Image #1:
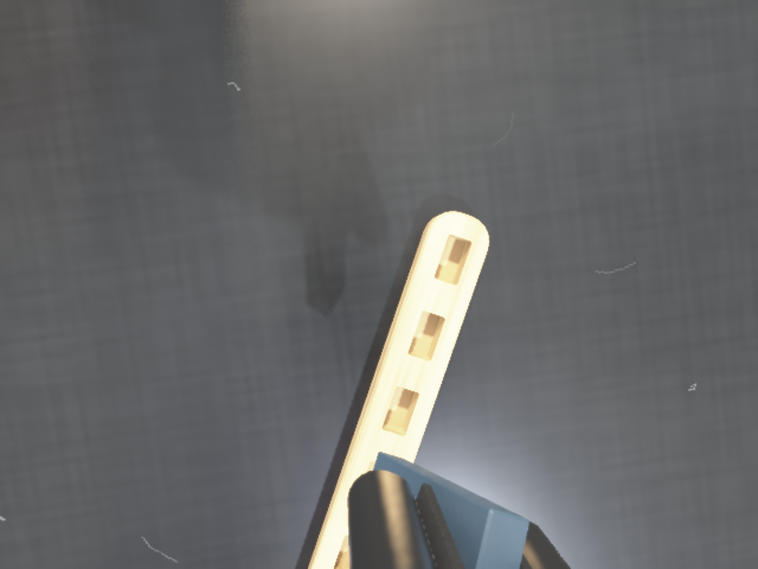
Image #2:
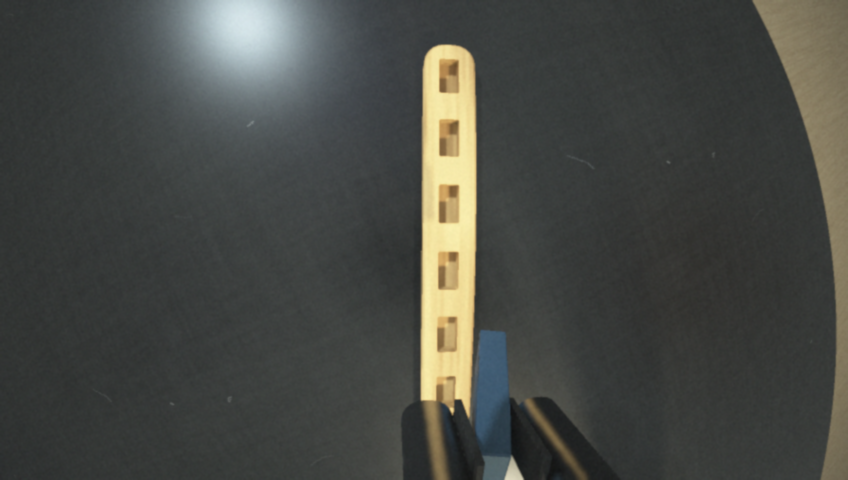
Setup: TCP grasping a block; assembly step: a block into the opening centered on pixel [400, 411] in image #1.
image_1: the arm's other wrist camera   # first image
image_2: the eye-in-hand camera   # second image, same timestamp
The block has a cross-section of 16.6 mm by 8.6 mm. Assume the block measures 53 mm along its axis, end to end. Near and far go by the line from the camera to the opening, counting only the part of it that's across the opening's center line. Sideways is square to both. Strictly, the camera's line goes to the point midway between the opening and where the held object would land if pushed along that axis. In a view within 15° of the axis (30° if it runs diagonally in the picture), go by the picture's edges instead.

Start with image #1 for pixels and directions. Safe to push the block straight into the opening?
Not yet. Tilt the block's back end 19 deg to the left and 6 deg away from the viewer, pivoting on its tip. Turn it 2 deg anticlockwise, as seen from its back end. Move the block 11.9 mm to the right and 1.9 mm toward the viewer. Then push it straight in.
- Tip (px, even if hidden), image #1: (382, 485)
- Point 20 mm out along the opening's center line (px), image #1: (408, 430)
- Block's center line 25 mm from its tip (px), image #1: (424, 514)
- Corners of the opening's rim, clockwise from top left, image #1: (396, 385), (419, 393), (404, 436), (381, 429)
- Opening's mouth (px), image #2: (447, 334)
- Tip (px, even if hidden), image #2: (490, 350)
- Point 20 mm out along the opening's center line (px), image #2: (453, 348)
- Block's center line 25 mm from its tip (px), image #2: (489, 399)
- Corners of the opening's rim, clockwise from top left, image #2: (437, 316), (457, 316), (456, 351), (436, 352)
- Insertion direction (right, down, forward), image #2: [-0.07, -0.06, 1.00]
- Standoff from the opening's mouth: 46.4 mm
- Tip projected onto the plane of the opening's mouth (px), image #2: (466, 316)
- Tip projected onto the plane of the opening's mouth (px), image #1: (371, 425)
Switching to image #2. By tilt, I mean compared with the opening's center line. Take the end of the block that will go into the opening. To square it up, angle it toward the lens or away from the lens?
Away from the lens
